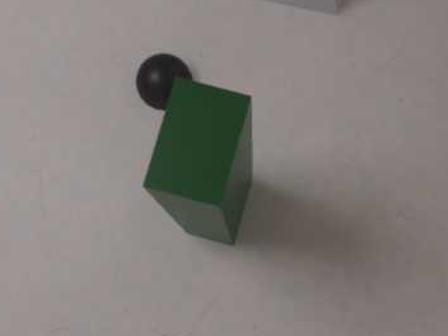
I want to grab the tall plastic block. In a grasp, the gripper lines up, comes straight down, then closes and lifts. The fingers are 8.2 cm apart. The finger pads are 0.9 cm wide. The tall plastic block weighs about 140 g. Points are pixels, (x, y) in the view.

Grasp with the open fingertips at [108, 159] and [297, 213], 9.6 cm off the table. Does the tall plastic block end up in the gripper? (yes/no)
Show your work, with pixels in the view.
Way in: clear.
The fingers overlap it by 3.4 cm from their tips.
Width at the pads: 2.8 cm
Once gripped, the pads press on it head-on.
Weight: about 140 g
Center of mass: [211, 181], 0.9 cm horizontally from the middle of where it's gripped
The pads can hold that.
Answer: yes
